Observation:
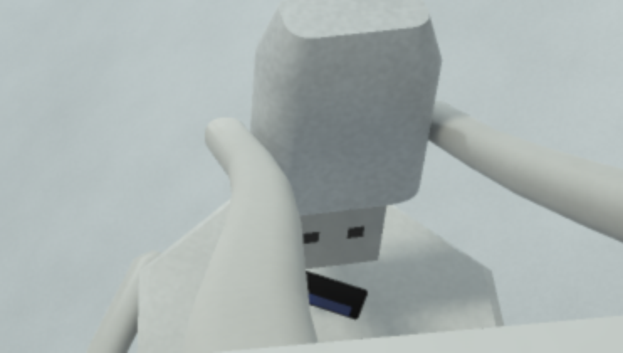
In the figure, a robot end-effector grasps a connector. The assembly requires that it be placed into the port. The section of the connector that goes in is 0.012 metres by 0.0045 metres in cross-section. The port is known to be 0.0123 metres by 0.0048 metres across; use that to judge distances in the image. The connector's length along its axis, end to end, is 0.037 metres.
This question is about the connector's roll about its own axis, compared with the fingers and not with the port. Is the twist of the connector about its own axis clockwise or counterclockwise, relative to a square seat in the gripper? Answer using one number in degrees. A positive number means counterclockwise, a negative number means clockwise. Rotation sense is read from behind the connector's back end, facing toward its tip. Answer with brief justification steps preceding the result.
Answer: Across its tip, its midline runs from (274, 259) to (373, 246)
Square in the fingers, that would run from (273, 257) to (373, 248)
So it's rolled about 2° counterclockwise
Answer: +2
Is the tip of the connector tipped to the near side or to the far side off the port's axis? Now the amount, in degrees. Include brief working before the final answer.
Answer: Tip at (323, 252)
30 mm back along its center line: (347, 63)
If it were straight, that would be at (335, 68)
The difference has a component of 6.2 px to the far side
At about 6.56 px/mm, that's 6.2 / 6.56 = 0.9 mm
Its back end leans asin(0.9 / 30) = 2° that way, so its tip points to the near side
Answer: 2 degrees to the near side
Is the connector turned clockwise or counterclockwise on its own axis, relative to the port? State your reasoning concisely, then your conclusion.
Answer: Across its tip, its midline runs from (274, 259) to (373, 246)
Matched to the port, that would run from (275, 236) to (373, 269)
So it's rolled about 33° counterclockwise
Answer: Counterclockwise
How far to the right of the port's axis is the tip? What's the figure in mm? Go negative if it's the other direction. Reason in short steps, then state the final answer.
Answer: Tip at (323, 252), port at (314, 289)
Gap along the axis ≈ 8.7 mm
Pushed straight in, it lands at (321, 298)
Its miss has a component of 7.0 px right
Scale that way ≈ 8.3 px/mm
Offset = 7.0 / 8.3 = 0.8 mm
Answer: +0.8
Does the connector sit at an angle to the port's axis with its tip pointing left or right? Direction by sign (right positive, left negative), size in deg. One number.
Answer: -2
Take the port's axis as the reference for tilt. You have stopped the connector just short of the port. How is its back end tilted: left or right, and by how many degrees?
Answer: Right, 2°
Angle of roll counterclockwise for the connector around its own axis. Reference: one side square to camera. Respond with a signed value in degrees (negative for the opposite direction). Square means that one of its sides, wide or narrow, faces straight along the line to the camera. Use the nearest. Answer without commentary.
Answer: +21
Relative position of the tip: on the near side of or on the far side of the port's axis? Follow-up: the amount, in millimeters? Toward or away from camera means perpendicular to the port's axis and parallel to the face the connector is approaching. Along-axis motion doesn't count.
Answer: 1.3 mm to the near side
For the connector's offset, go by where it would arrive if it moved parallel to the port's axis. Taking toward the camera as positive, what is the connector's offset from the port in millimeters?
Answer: 1.3 mm
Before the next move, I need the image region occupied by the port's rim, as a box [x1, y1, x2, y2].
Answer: [260, 259, 369, 320]
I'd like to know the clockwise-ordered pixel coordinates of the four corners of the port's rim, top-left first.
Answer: (273, 259), (369, 290), (357, 320), (260, 288)
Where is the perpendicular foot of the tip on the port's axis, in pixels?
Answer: (317, 243)
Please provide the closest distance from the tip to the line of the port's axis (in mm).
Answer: 1.5
